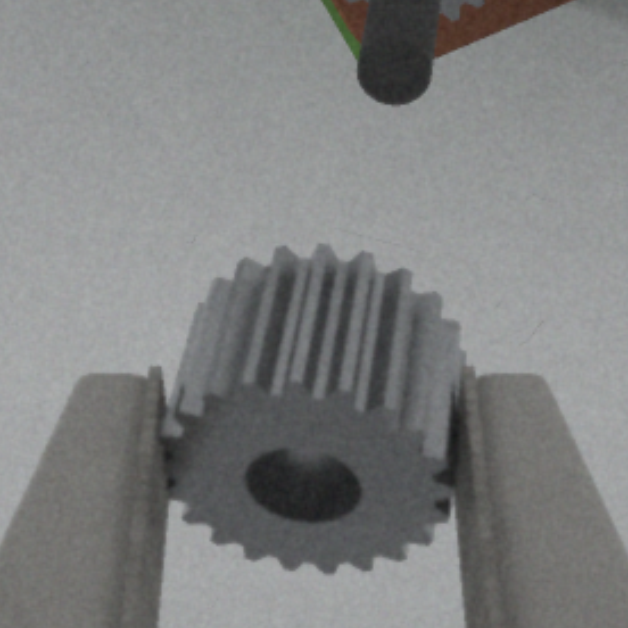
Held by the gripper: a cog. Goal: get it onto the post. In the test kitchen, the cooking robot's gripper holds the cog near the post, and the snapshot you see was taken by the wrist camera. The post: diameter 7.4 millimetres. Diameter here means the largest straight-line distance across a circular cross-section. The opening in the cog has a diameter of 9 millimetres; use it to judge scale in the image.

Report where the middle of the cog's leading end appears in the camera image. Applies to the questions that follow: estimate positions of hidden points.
(328,352)
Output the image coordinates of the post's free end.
(394,72)
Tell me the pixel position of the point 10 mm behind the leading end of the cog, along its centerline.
(311,442)
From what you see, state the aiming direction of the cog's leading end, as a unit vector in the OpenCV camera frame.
[0.14, -0.78, 0.60]
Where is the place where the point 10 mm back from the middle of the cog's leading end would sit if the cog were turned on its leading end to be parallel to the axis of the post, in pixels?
(312,444)
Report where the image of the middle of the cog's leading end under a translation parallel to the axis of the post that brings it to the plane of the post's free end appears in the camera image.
(371,100)
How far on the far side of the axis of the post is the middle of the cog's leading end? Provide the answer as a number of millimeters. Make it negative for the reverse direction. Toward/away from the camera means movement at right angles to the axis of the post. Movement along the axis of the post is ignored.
3.5
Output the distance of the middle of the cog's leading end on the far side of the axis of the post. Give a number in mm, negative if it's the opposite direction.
3.5
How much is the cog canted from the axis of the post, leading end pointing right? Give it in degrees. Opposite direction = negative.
1
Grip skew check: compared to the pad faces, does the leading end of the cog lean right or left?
Right
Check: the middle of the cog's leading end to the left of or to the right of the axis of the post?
Left
